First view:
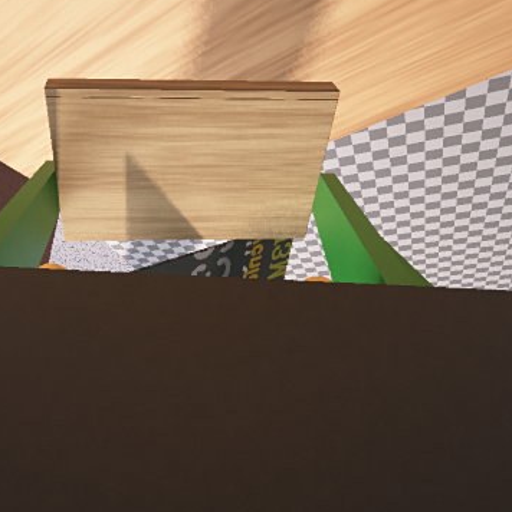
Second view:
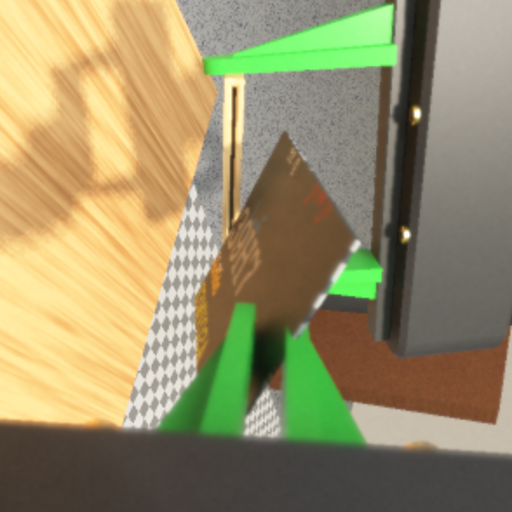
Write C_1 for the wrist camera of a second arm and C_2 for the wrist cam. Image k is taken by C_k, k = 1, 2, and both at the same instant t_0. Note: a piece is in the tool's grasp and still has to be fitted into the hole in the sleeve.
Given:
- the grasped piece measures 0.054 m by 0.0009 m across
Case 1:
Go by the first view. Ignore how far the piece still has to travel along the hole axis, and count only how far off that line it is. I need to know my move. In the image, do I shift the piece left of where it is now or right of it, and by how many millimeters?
Left of it, 7 mm
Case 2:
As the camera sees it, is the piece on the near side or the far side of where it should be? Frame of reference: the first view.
the near side
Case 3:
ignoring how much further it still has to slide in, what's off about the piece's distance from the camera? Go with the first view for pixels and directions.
it's too close
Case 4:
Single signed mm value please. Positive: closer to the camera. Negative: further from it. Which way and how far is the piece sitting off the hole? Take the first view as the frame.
1
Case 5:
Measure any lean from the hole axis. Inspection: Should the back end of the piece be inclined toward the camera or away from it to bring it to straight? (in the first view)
The back end should be inclined 4° away from the camera.
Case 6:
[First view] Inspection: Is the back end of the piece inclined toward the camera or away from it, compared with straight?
The back end is inclined 4° toward the camera.
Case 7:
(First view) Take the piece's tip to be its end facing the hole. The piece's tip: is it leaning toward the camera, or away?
away
